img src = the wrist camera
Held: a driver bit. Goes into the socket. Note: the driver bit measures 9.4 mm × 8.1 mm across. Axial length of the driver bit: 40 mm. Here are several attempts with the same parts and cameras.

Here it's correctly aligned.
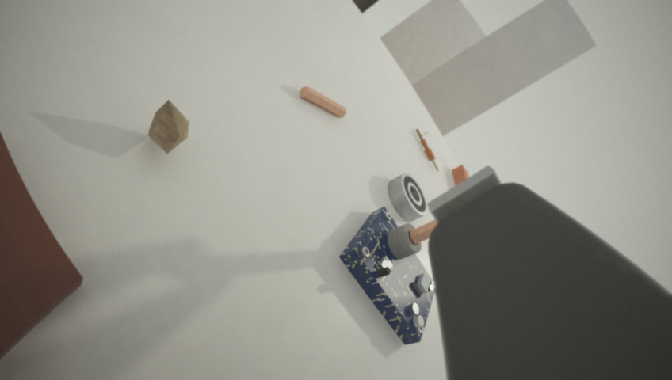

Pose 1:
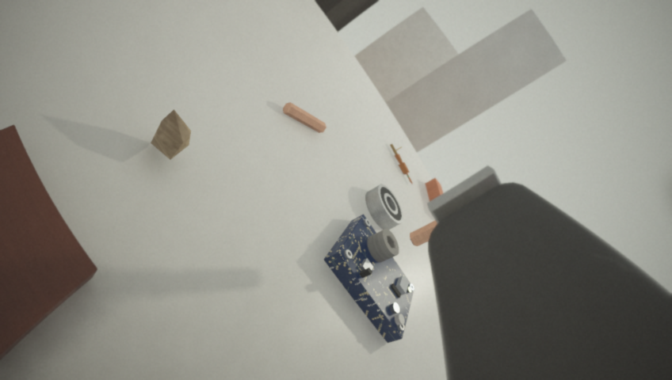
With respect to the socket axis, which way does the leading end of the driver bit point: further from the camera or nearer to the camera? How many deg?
0.0°
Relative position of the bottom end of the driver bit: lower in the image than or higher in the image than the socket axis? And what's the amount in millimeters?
Lower, 4.8 mm
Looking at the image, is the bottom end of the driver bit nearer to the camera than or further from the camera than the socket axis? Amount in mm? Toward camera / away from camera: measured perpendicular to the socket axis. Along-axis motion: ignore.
Nearer, 11.3 mm
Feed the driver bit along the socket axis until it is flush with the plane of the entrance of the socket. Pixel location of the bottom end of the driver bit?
[387, 251]
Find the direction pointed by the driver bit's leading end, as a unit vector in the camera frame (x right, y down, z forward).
[-0.76, 0.47, 0.45]

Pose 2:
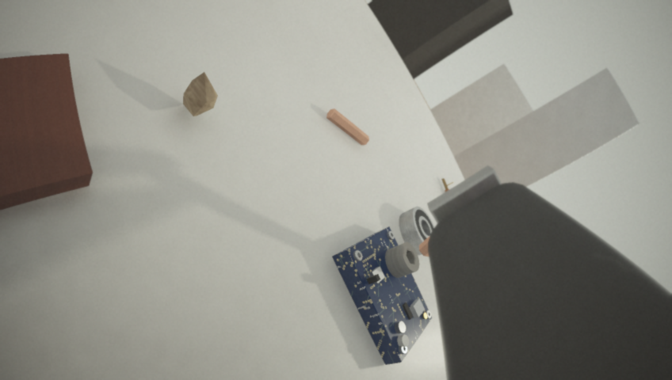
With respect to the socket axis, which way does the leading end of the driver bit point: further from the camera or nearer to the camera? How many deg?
Further, 3.6°
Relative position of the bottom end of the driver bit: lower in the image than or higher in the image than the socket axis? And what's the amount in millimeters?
Higher, 0.2 mm
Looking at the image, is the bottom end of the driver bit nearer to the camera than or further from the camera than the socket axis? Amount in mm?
Further, 4.3 mm
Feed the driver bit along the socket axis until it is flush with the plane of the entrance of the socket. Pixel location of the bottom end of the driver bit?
[413, 255]
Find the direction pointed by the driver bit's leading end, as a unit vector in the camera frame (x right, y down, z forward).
[-0.56, 0.68, 0.48]

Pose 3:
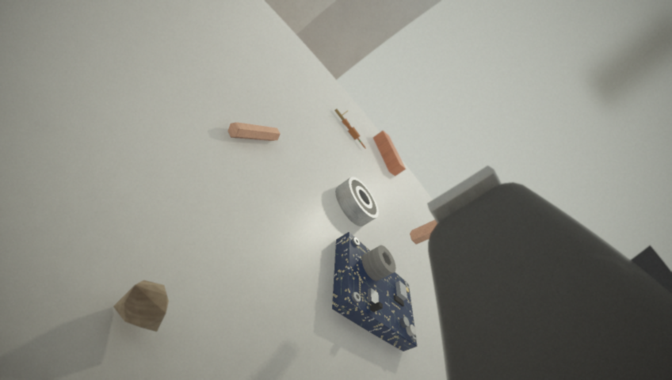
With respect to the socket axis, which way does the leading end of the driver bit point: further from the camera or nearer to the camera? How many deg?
Further, 8.3°
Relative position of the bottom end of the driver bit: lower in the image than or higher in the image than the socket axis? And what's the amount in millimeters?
Higher, 3.6 mm
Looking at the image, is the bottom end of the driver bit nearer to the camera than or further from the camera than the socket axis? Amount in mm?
Further, 3.7 mm
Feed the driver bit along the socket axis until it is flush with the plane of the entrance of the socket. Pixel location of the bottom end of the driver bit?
[386, 252]
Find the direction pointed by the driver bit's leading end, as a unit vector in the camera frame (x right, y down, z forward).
[-0.72, 0.43, 0.54]

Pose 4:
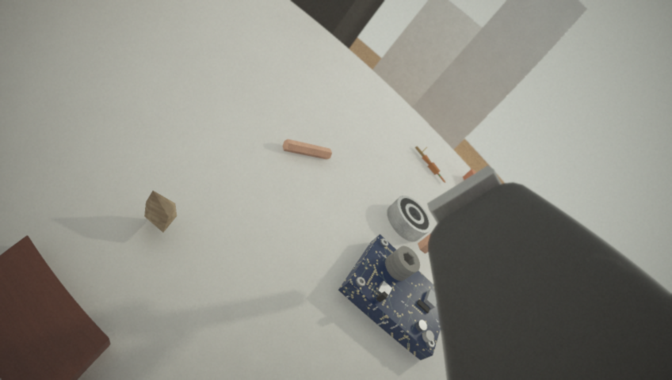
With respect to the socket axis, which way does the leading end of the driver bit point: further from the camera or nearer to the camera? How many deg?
0.0°
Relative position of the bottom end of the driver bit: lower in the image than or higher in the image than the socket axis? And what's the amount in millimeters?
Higher, 0.5 mm
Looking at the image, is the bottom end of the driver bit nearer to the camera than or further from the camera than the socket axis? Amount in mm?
Further, 1.4 mm
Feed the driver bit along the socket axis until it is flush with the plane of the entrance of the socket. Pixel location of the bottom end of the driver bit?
[409, 257]
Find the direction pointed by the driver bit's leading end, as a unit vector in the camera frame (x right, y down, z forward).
[-0.54, 0.62, 0.57]

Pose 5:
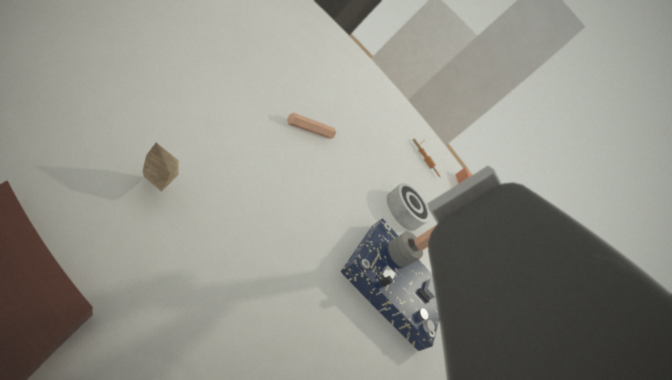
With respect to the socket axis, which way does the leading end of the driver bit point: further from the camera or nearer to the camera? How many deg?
0.0°
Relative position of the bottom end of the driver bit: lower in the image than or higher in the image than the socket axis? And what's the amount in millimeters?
Lower, 1.7 mm
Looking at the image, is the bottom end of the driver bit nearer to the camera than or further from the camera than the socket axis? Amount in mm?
Further, 0.5 mm
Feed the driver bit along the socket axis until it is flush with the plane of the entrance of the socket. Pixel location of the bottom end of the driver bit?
[415, 246]
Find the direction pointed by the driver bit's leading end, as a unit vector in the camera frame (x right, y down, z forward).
[-0.63, 0.56, 0.54]

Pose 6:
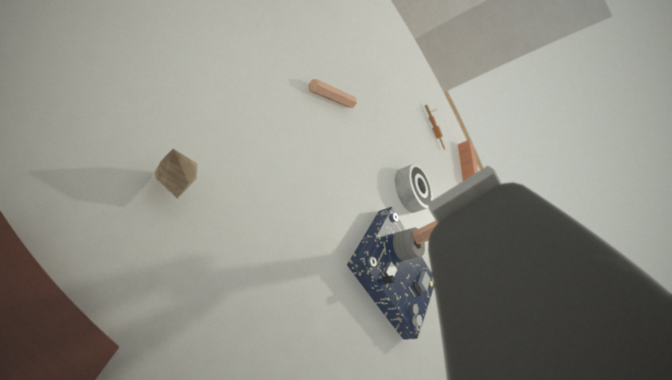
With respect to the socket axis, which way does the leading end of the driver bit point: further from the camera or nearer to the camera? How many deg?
Further, 5.8°
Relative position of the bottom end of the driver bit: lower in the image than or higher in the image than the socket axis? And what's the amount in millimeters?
Higher, 2.6 mm
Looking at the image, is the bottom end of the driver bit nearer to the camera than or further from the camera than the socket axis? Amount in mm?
Nearer, 1.9 mm
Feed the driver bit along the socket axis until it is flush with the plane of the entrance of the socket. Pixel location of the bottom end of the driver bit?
[415, 238]
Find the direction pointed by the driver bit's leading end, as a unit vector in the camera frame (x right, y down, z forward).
[-0.62, 0.45, 0.64]

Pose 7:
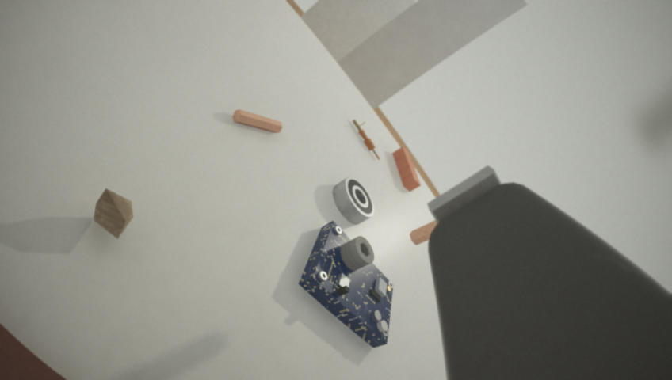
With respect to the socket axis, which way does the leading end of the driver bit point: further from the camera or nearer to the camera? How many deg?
Further, 4.3°
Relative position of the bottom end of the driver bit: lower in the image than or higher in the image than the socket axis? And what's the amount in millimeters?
Lower, 7.4 mm
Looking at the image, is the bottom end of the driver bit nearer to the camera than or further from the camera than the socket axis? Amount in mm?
Further, 5.2 mm
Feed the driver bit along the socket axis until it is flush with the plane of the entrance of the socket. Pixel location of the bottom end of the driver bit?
[373, 258]
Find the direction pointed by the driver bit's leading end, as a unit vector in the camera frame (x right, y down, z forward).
[-0.73, 0.45, 0.52]
